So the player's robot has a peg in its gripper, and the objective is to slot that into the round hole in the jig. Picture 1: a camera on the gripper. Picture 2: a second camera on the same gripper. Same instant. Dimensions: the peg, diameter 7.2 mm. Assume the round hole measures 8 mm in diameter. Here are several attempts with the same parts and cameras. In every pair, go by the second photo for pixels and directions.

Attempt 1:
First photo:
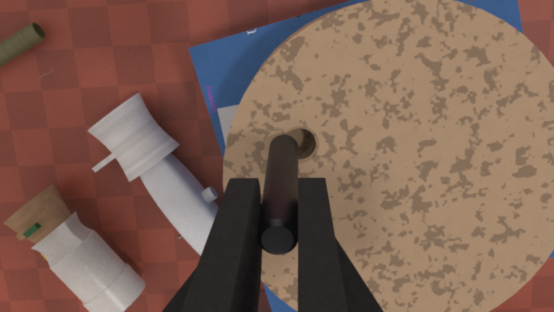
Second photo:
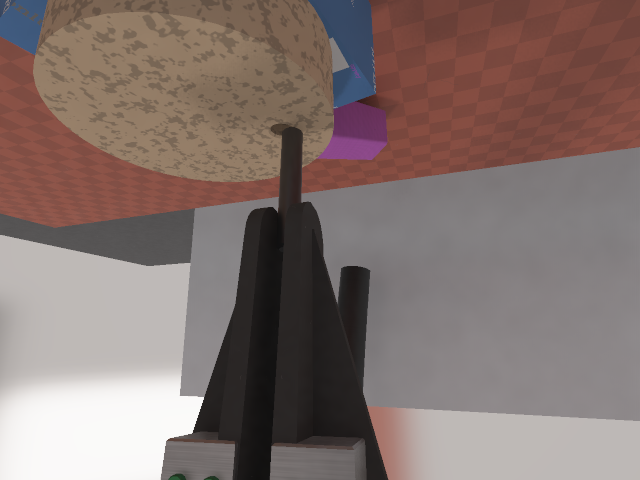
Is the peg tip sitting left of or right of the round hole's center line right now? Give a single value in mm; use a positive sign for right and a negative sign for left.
4

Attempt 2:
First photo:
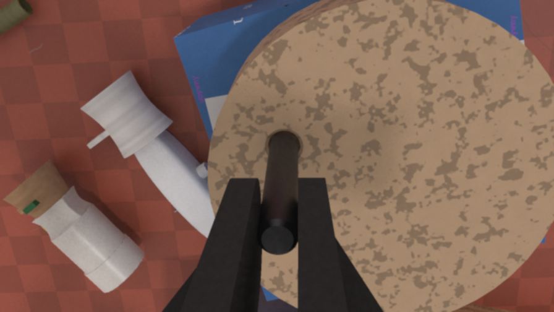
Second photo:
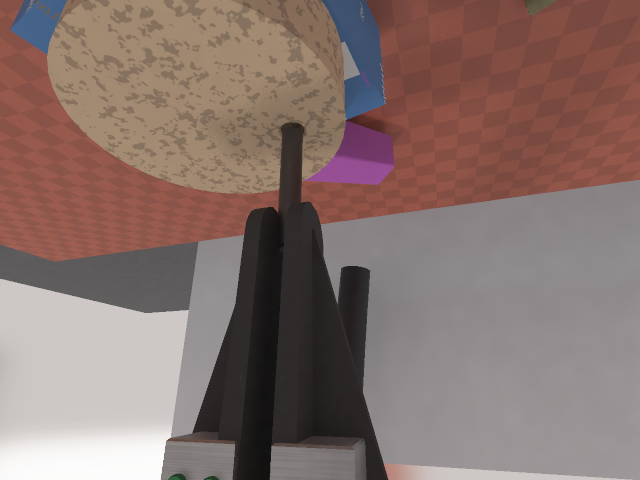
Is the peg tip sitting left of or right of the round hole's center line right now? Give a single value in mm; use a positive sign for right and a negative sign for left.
0

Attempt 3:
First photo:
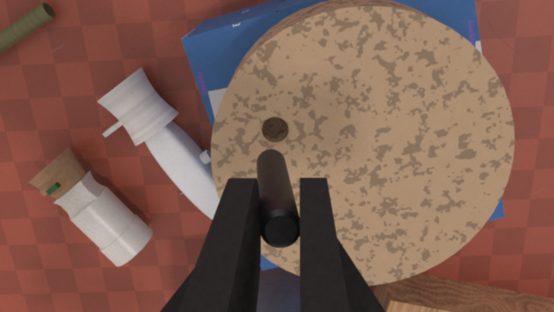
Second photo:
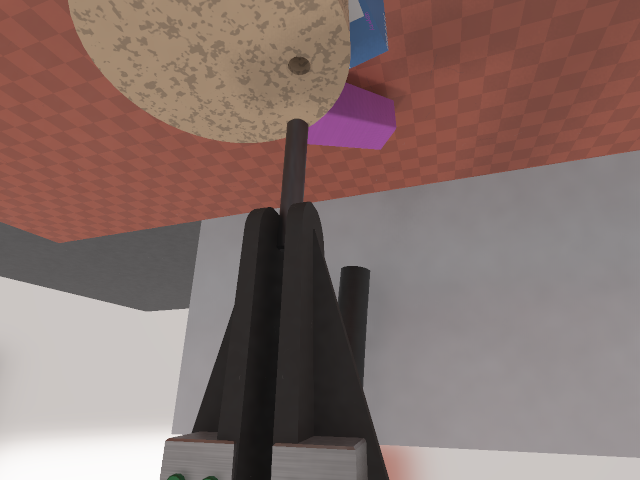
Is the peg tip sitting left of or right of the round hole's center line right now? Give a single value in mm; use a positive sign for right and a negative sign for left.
0

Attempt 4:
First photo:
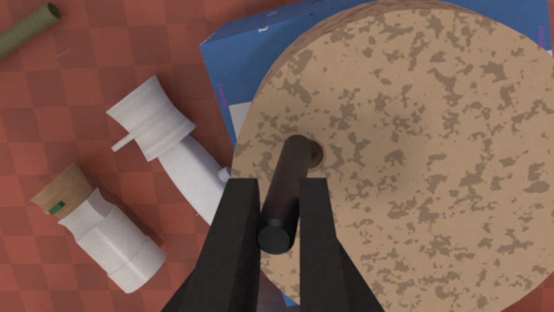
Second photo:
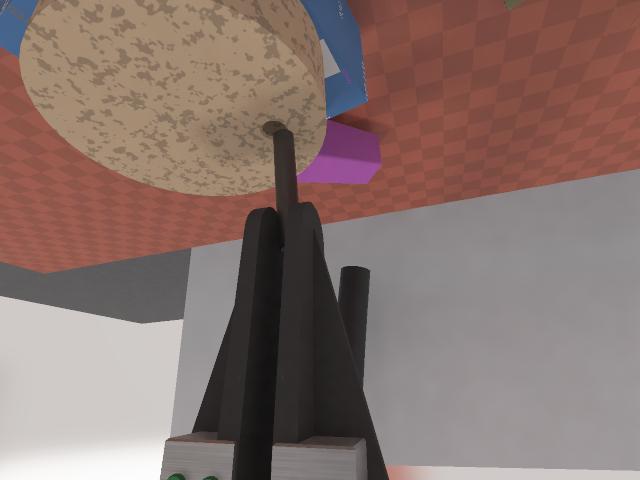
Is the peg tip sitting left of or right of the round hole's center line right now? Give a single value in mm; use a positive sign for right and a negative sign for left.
3

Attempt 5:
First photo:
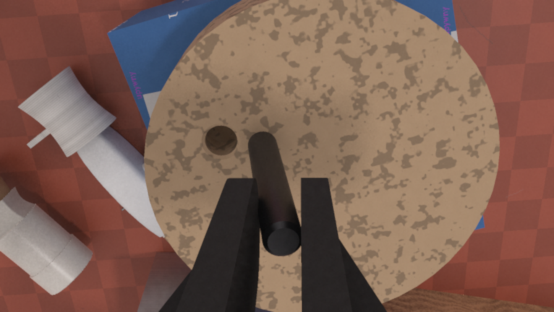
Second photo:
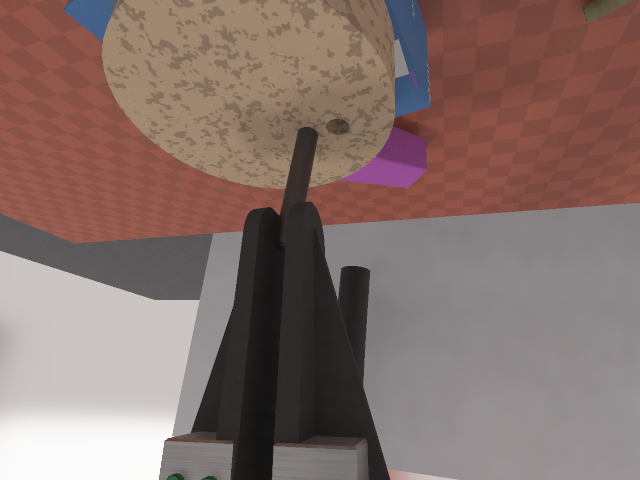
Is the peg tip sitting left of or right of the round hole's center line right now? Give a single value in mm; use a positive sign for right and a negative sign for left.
-10
